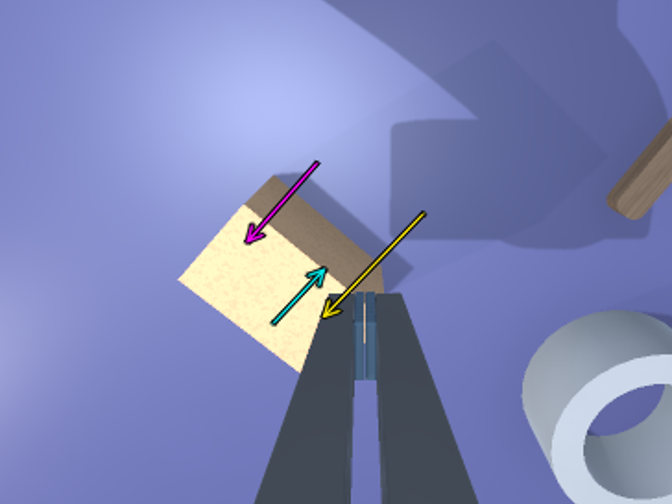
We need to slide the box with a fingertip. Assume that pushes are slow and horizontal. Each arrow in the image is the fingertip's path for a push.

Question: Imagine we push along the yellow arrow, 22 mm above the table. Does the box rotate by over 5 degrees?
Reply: Yes
